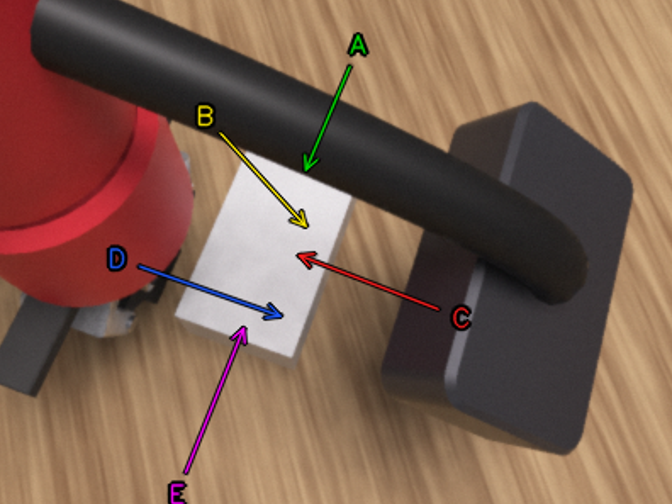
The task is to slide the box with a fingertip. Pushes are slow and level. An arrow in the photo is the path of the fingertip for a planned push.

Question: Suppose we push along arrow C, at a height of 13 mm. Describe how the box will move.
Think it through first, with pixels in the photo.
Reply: The push goes from (438, 309) to (299, 255).
In the photo, it goes mostly left.
The center of mass is at (275, 248).
The push's line passes through the center of mass.
Pushing left, through the center of mass, slides it with almost no turn.
Answer: It slides along with almost no turn.
